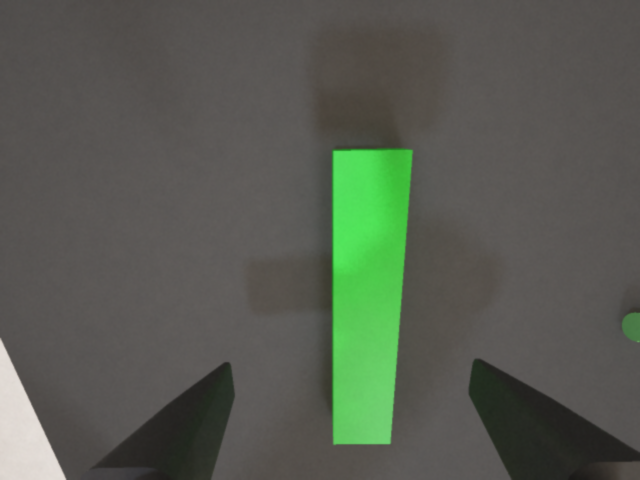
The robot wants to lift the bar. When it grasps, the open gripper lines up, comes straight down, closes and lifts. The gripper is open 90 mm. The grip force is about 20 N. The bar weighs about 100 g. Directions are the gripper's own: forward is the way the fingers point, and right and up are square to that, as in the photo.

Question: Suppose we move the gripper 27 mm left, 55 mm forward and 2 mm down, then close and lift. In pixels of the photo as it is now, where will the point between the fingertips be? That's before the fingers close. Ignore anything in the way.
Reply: (292, 308)

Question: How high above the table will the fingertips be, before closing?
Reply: 12 mm

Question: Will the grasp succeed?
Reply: No

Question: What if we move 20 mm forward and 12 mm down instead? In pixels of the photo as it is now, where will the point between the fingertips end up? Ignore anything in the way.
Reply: (346, 366)

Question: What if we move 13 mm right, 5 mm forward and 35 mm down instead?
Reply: (378, 434)
